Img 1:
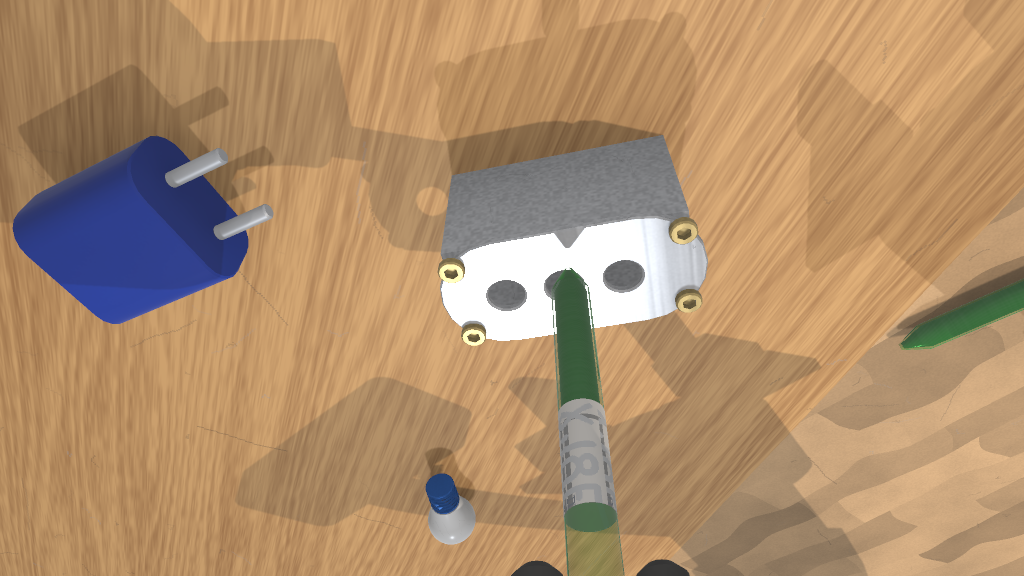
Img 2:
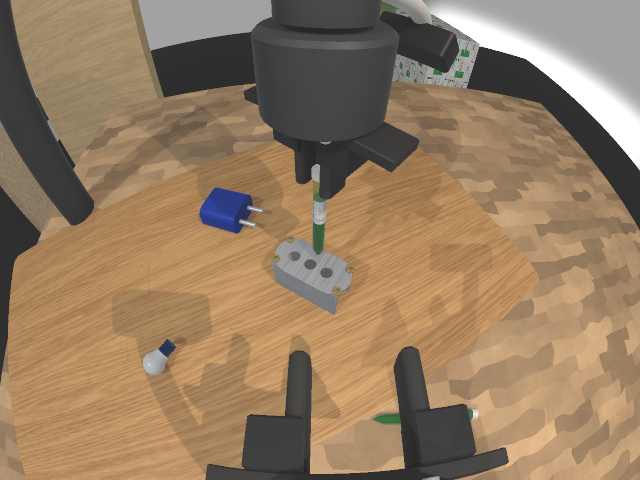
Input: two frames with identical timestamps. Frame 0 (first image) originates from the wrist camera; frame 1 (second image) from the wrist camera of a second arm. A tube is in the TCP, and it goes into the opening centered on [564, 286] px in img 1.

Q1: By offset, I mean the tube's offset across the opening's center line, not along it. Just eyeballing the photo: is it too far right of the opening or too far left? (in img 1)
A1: It's too far right.
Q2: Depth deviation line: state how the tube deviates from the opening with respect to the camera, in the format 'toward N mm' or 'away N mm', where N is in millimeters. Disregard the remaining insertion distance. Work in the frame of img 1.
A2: toward 8.7 mm
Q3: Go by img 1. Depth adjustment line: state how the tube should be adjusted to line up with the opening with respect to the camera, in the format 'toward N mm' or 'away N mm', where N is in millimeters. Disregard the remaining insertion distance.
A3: away 8.7 mm
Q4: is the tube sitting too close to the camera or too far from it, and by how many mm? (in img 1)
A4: too close to the camera, 8.7 mm
